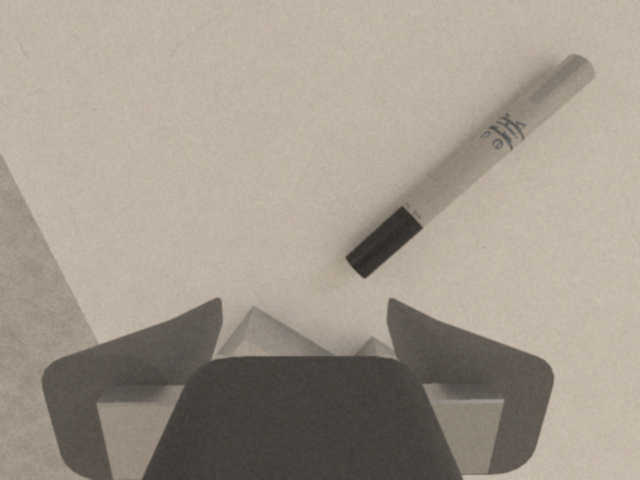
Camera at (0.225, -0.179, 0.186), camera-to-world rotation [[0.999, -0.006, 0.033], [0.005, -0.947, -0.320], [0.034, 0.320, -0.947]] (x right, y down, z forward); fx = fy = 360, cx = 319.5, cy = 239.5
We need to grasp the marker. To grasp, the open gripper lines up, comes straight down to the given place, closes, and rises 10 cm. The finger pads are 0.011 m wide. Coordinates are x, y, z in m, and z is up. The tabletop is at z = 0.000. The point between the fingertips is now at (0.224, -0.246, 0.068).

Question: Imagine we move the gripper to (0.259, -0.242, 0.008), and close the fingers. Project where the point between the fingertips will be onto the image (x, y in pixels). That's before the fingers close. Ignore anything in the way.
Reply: (374, 246)

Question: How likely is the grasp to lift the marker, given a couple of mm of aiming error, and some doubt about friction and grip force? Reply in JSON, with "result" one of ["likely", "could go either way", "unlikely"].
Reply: {"result": "could go either way"}
